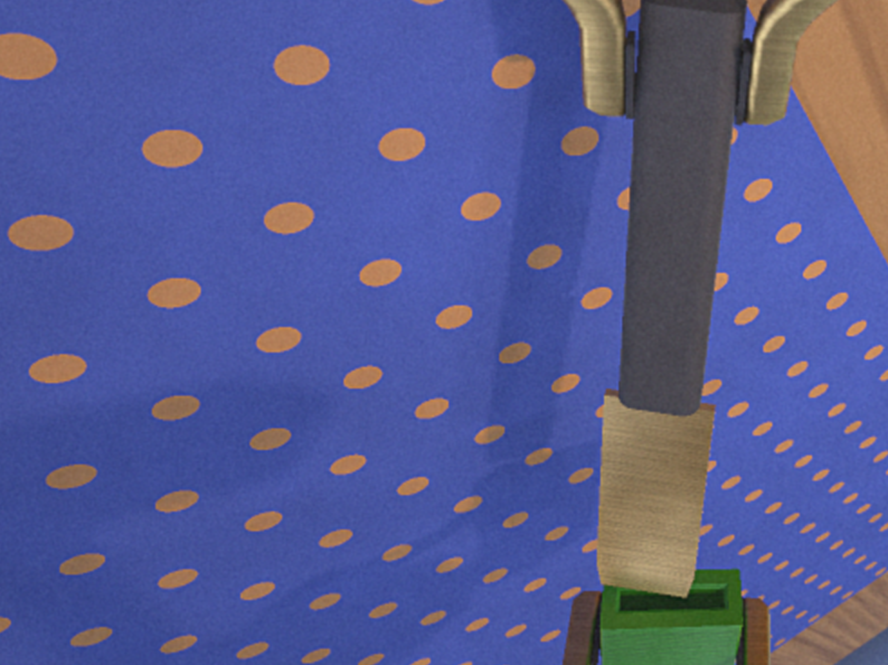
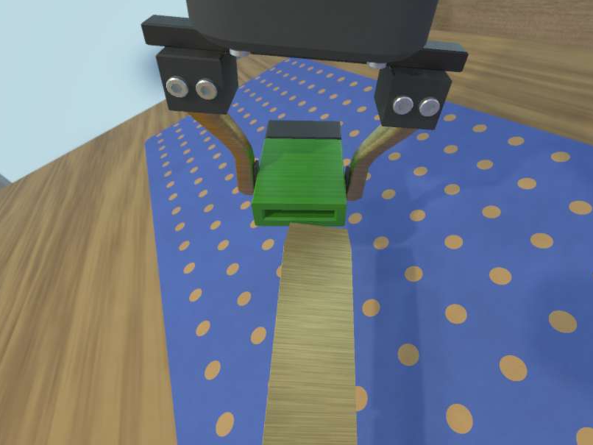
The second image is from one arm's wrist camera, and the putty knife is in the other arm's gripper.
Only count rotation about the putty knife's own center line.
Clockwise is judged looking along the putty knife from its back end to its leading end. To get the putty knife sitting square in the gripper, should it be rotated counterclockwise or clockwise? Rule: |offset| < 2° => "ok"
counterclockwise
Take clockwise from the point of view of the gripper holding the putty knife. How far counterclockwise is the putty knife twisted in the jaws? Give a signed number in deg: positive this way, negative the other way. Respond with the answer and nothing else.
-8
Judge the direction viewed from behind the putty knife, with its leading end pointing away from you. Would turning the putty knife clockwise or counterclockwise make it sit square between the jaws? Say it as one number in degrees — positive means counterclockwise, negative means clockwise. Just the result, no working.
8
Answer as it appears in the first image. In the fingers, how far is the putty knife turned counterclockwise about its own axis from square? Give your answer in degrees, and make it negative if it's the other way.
-8
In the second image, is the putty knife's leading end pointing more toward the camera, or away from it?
away
